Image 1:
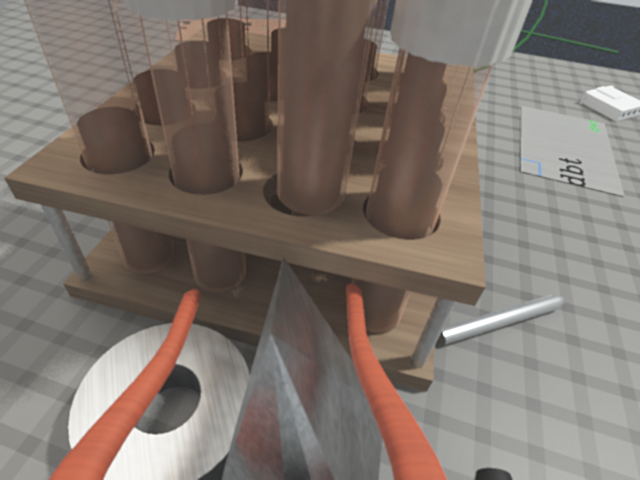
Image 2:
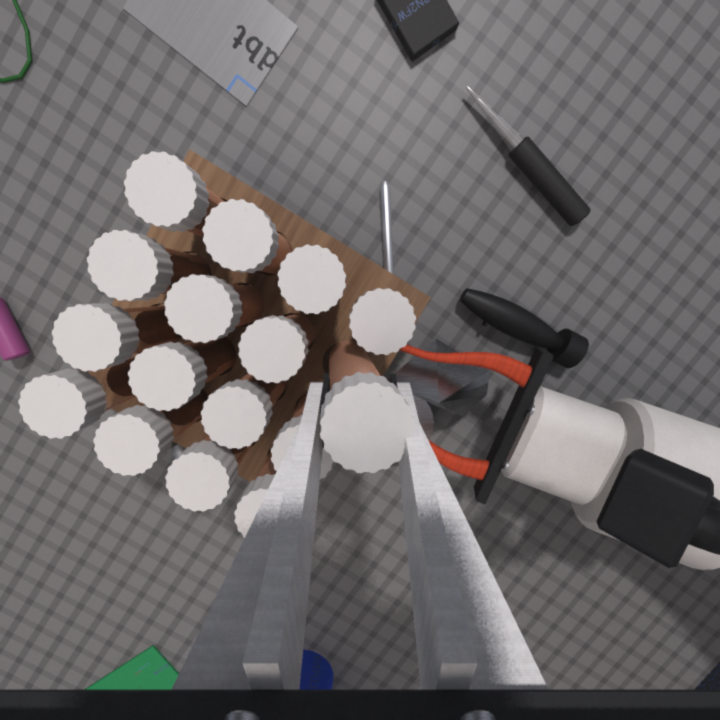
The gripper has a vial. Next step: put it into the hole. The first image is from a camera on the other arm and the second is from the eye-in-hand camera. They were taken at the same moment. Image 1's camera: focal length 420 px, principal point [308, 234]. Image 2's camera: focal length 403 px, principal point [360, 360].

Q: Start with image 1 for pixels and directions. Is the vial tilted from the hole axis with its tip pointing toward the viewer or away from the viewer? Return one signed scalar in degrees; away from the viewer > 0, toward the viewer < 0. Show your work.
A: If it were straight, the vial would be seen about 51° from end-on
It's seen about 48° from end-on
Its tail end leans 51 - 48 = 3° toward the viewer, so its tip points away from the viewer
Final answer: 3
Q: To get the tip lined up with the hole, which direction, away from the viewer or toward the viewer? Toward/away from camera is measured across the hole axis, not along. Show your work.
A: Tip at [311, 193], hole at [300, 191]
Gap along the axis ≈ 0.6 mm
Pushed straight in, it lands at [310, 195]
Its miss has a component of 3.2 px toward the viewer
Scale that way ≈ 2.11 px/mm
Offset = 3.2 / 2.11 = 1.5 mm
Final answer: away
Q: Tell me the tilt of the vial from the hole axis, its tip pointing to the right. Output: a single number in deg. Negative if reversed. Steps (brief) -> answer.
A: Tip at [311, 193]
50 mm back along its center line: [326, 14]
If it were straight, that would be at [325, 10]
The difference has a component of 1.5 px to the right
At about 4.75 px/mm, that's 1.5 / 4.75 = 0.3 mm
Its tail end leans asin(0.3 / 50) = 0° that way
Final answer: 0
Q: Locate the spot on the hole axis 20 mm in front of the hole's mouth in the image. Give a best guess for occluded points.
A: [303, 132]
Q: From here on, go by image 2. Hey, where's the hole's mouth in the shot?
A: [343, 363]
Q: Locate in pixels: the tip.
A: [348, 358]
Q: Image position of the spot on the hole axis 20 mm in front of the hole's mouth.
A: [343, 370]
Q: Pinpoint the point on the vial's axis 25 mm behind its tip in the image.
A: [350, 367]
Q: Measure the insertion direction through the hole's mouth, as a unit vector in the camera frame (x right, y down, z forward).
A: [-0.03, -0.16, 0.99]
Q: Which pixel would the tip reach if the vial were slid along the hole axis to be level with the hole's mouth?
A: [348, 358]
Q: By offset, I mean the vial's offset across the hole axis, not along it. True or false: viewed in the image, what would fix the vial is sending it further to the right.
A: False
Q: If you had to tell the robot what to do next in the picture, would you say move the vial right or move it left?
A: I'd say move it left.
